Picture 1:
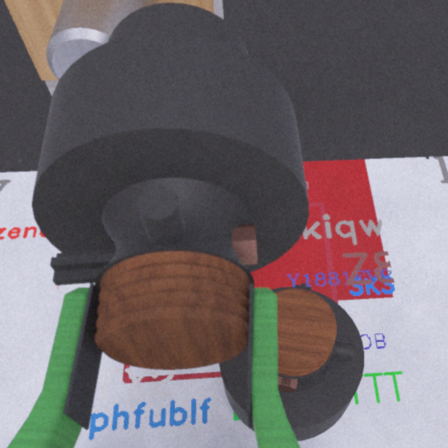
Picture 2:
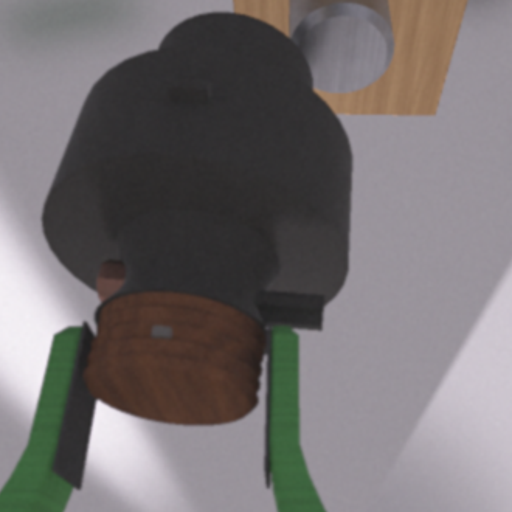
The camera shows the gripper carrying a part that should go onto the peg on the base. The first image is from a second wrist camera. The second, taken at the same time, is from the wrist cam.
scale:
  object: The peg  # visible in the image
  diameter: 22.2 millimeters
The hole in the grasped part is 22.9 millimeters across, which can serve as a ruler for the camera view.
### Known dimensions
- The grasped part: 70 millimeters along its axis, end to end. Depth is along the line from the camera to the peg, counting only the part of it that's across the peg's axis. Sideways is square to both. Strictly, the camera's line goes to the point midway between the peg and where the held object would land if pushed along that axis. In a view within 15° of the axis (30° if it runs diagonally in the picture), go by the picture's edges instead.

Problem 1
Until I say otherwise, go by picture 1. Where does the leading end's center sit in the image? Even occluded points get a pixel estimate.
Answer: (180, 66)
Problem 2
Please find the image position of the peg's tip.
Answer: (92, 71)
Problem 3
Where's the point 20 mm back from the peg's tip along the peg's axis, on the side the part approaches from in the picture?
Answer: (76, 131)
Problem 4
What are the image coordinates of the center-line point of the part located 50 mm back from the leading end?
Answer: (177, 244)
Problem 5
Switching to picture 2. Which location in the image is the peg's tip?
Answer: (341, 56)
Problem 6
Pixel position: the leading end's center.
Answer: (234, 83)
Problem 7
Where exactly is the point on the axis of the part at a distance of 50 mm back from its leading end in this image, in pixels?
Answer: (194, 283)
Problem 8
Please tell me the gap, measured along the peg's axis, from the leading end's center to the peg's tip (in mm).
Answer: 3.2 mm
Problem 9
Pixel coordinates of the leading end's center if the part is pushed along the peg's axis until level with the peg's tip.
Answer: (235, 73)
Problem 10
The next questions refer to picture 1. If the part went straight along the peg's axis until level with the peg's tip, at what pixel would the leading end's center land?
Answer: (181, 58)
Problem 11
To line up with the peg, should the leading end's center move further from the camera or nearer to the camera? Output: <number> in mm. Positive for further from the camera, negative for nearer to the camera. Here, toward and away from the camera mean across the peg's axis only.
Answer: 12.3
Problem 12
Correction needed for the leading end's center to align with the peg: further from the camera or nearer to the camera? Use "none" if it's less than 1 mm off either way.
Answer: further
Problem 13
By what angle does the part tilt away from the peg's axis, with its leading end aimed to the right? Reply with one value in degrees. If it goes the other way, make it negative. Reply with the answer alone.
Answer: -4.5
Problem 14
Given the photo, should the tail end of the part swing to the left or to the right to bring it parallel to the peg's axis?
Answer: left
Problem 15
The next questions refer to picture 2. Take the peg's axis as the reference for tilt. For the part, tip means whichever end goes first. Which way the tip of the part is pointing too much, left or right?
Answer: It points too much to the right.
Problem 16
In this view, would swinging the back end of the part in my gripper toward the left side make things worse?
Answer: Yes
